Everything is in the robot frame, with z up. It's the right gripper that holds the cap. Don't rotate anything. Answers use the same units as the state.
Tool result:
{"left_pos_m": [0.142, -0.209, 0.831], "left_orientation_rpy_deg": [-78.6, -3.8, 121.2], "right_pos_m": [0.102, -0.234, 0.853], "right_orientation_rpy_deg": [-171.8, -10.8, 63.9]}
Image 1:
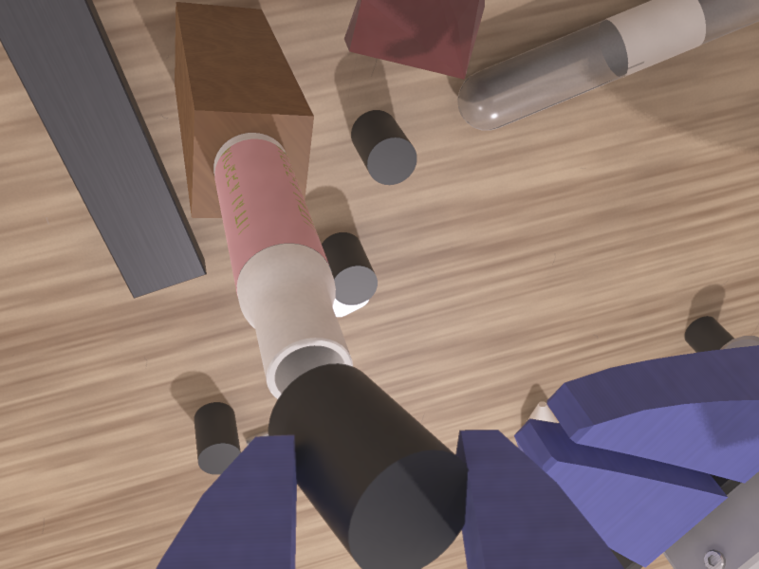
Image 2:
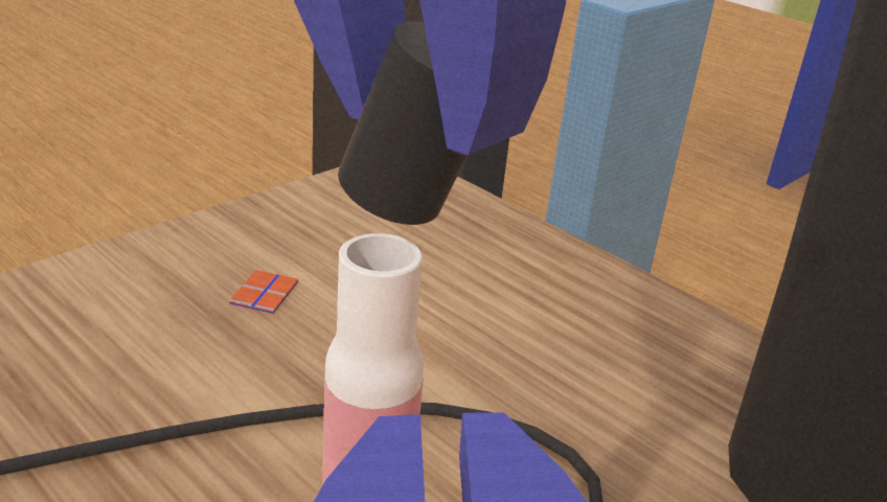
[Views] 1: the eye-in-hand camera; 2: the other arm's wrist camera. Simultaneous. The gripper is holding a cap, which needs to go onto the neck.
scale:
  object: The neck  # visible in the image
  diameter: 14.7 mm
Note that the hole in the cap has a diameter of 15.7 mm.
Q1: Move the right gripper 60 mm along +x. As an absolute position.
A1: [0.162, -0.234, 0.853]
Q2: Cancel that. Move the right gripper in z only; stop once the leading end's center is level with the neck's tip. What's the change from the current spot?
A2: [0.000, 0.000, -0.012]
